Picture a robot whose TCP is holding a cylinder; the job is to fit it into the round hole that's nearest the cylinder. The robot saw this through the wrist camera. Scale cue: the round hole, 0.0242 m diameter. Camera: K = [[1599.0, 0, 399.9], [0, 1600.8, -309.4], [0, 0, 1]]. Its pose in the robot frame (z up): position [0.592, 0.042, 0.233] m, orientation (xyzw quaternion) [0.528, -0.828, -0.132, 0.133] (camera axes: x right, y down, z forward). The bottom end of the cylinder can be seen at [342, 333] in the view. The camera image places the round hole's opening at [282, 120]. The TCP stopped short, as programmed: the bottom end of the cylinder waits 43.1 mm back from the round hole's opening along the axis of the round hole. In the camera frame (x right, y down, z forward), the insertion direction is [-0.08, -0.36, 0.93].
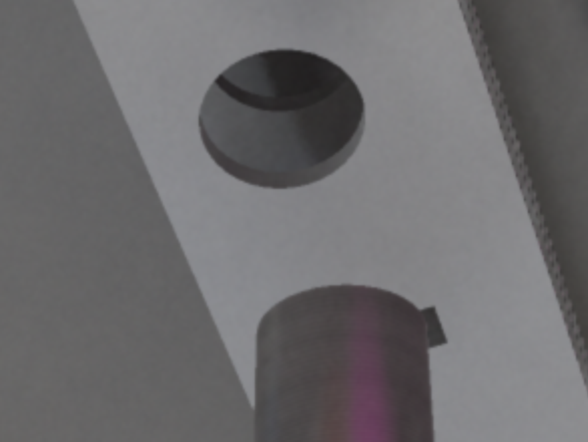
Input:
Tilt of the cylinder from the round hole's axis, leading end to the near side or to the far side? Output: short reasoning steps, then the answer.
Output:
Leading end at [342, 333]
10 mm back along its center line: [343, 413]
If it were straight, that would be at [346, 397]
The difference has a component of 18.5 px to the far side
At about 6.72 px/mm, that's 18.5 / 6.72 = 2.8 mm
Its rear end leans asin(2.8 / 10) = 16° that way, so its leading end points to the near side
So: near side
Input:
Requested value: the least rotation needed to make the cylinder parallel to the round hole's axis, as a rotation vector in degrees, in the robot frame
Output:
[8, 14, 0]
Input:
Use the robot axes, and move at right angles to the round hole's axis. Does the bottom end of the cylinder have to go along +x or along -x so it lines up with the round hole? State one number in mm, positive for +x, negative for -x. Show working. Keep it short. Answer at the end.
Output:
Move right ≈ -6.6 mm, along [-0.39, -0.92, 0.00]
Move to the far side ≈ 0.1 mm, along [-0.92, 0.39, 0.00]
x: -6.6 × -0.39 + 0.1 × -0.92 = 2.5 mm
So: 2.5
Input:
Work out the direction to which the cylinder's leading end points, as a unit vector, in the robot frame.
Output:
[0.24, -0.14, -0.96]
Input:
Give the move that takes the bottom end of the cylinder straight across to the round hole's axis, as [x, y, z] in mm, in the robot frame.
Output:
[2.5, 6.1, 0.0]
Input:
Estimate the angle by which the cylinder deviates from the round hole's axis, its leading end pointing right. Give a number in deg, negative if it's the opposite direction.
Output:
2
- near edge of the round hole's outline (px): [279, 49]
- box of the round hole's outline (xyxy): [199, 49, 365, 188]
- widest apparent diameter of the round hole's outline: 167 px
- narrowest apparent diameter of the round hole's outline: 138 px
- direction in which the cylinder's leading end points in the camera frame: [-0.05, -0.60, 0.80]
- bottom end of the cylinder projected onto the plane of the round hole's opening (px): [328, 116]
